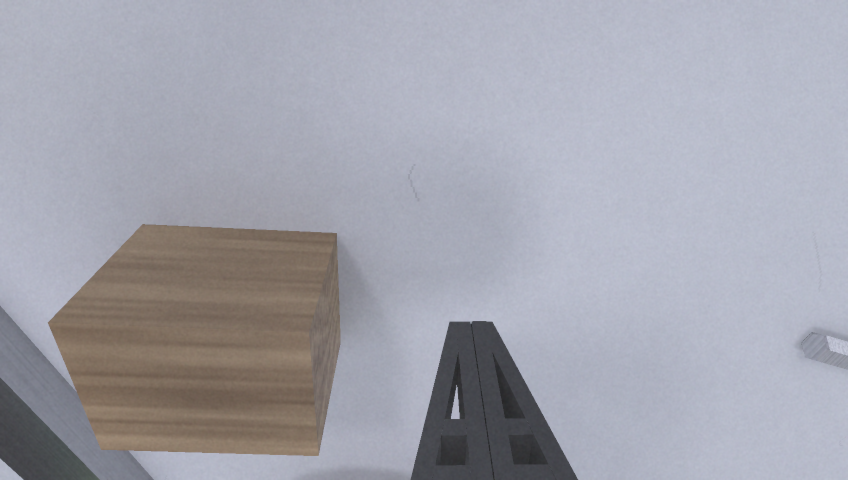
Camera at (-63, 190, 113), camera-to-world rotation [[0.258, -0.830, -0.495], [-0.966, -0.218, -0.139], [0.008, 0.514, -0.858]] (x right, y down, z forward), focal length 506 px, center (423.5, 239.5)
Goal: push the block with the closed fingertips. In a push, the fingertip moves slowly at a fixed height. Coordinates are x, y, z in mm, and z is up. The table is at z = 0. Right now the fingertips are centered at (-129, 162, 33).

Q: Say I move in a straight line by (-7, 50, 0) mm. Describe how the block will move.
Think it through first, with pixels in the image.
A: The push goes from (470, 335) to (224, 312).
In the image, it goes mostly left.
The center of mass is at (226, 334). Projected to the push's height, it's at (205, 377).
The push's line passes above the center of mass.
Pushing left, above the center of mass, turns it counterclockwise.
Answer: It slides, and turns counterclockwise by about 25° (seen from above).
